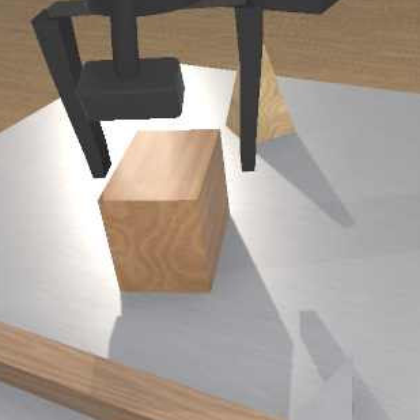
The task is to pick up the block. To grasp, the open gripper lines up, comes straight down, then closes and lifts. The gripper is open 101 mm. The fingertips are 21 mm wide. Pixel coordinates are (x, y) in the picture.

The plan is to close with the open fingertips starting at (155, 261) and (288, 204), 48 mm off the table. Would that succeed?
No.
